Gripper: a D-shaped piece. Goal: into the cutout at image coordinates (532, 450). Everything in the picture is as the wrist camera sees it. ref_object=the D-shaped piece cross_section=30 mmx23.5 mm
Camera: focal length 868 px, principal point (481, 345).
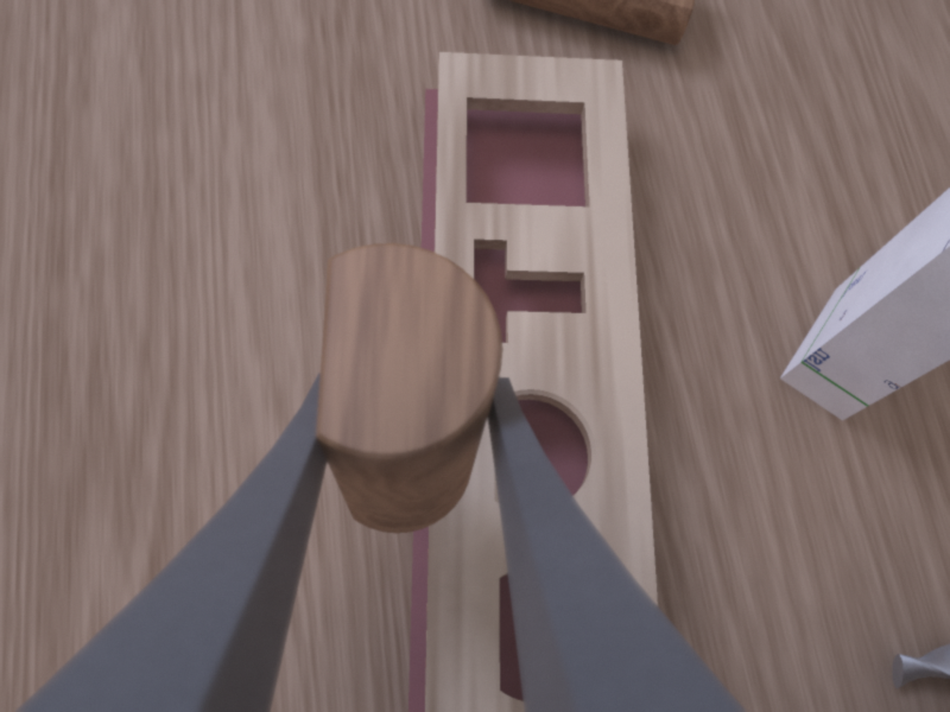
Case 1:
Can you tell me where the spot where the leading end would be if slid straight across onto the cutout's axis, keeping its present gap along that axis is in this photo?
(555, 408)

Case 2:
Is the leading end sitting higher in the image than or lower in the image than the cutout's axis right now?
lower

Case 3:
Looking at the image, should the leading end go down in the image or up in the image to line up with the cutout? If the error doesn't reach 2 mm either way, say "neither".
up

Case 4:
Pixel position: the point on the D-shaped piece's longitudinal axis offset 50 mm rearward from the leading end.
(392, 385)

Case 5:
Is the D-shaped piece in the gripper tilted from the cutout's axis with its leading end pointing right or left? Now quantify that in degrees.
0 deg

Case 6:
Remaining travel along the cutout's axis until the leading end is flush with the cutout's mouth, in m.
Unclear when looking along the axis: roughly 0.025 to 0.048 m. A look from the side would settle it.

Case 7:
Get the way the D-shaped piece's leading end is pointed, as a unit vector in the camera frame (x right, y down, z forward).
[-0.07, 0.34, 0.94]

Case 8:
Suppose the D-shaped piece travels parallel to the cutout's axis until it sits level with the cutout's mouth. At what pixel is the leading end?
(402, 493)

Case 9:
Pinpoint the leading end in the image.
(399, 459)

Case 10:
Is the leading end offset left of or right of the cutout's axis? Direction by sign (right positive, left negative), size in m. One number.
-0.032

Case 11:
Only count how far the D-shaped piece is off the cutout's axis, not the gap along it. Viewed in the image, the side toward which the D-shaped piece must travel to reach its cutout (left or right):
Right

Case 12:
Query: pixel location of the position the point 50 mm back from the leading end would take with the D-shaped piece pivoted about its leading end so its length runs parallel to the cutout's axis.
(392, 385)
